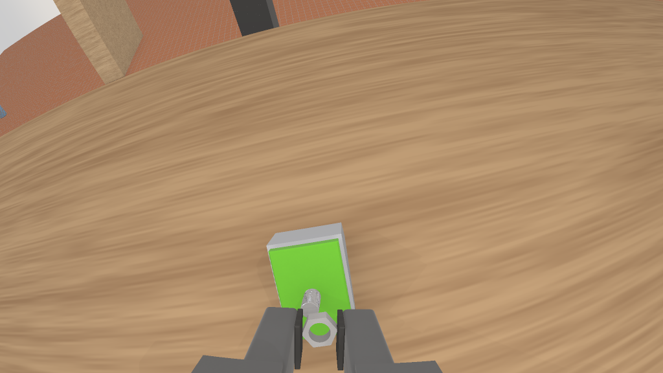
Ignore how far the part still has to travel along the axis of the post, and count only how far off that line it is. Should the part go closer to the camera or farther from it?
Closer
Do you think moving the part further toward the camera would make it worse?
No
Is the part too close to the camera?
No.
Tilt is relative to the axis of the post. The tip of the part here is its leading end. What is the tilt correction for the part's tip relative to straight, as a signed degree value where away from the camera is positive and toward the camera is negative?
-6°
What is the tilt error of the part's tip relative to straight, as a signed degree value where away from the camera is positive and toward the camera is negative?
+6°
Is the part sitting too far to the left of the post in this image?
No
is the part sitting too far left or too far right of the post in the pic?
too far right
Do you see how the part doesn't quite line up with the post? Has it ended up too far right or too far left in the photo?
It's ended up too far right.
